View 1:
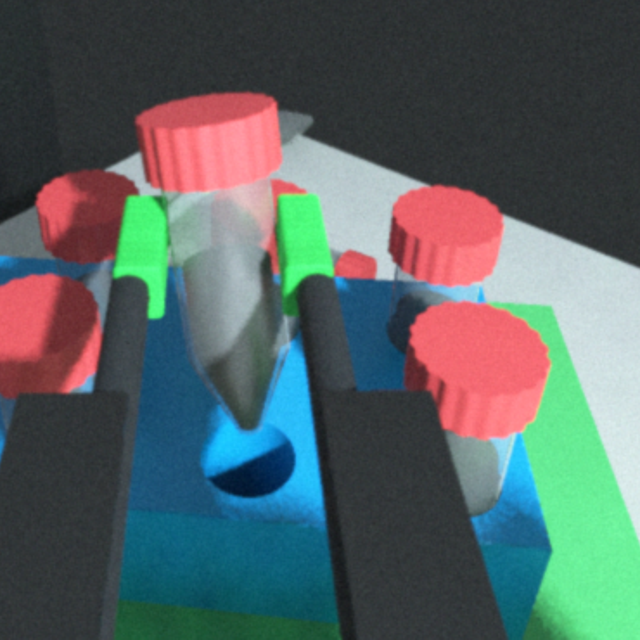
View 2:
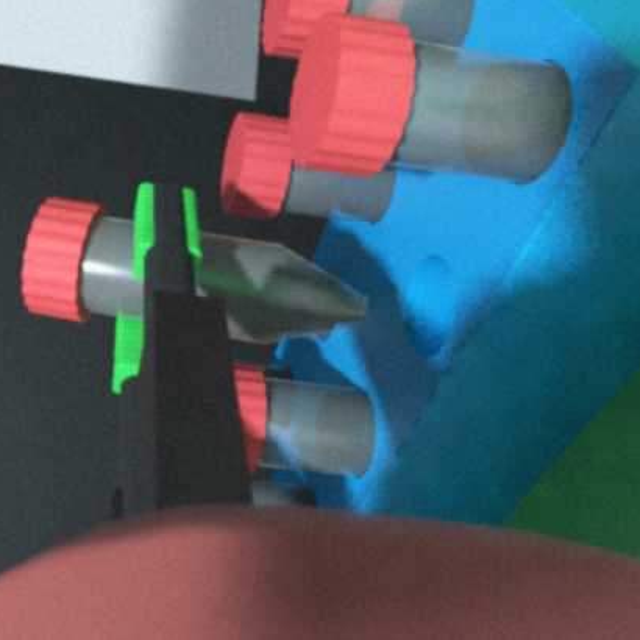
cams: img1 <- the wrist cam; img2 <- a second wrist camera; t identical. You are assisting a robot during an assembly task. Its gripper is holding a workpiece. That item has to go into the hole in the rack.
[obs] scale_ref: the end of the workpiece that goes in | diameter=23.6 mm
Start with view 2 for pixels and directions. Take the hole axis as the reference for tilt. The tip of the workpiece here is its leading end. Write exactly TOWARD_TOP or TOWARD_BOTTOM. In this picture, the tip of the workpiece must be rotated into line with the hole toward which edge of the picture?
TOWARD_TOP

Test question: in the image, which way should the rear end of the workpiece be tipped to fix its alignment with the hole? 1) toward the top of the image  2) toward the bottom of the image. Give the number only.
2

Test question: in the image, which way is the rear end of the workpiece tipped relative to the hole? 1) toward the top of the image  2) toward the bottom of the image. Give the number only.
1

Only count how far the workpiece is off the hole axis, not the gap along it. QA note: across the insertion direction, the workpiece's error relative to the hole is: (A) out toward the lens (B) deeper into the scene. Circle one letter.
A

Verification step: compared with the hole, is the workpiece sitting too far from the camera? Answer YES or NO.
NO

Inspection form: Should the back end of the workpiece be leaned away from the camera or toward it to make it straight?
The back end should be leaned 15° toward the camera.

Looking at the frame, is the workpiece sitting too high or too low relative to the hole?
Too low

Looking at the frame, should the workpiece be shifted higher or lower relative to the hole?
Higher

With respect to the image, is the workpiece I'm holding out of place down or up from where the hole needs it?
down
